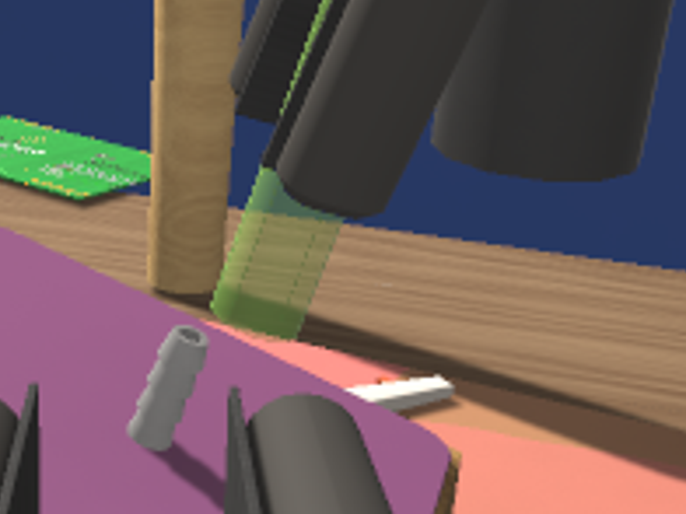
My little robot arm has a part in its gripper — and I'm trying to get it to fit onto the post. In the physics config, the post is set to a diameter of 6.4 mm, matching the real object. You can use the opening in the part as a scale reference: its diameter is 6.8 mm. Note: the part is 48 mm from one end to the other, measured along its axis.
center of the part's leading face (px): (253, 322)
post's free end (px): (190, 335)
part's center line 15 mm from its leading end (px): (292, 218)
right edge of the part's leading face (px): (295, 338)
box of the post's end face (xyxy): [172, 324, 208, 345]
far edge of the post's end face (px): (194, 327)
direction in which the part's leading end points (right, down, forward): [-0.30, 0.85, 0.43]
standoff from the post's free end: 1.8 mm
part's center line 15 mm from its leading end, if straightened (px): (296, 222)
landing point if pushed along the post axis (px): (248, 333)
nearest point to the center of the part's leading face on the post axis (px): (195, 322)

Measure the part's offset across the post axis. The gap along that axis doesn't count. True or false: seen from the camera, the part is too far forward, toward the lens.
False

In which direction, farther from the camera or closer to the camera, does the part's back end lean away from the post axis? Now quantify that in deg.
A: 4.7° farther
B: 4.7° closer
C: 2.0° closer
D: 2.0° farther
A
